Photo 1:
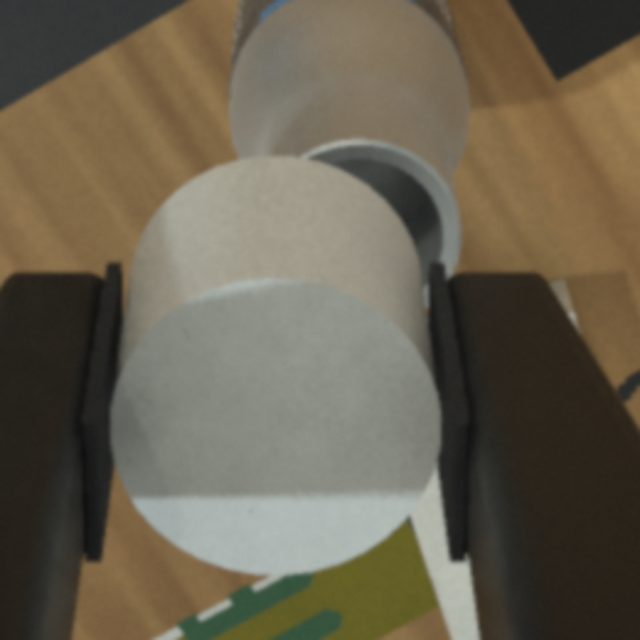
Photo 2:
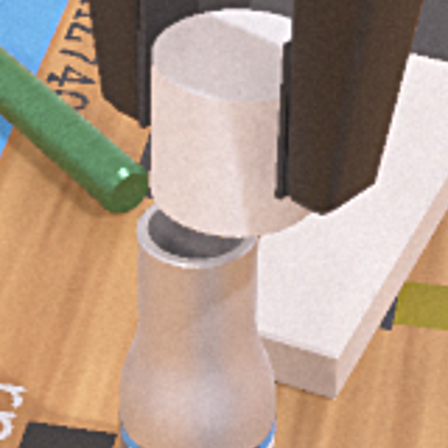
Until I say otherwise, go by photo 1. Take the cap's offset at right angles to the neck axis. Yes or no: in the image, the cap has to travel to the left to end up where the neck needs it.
No
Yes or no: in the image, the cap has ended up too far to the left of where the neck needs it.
Yes
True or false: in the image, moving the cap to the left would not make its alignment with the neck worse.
False
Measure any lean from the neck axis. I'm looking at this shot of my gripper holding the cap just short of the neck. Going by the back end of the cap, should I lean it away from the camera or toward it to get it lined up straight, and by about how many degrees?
Toward the camera, 2°
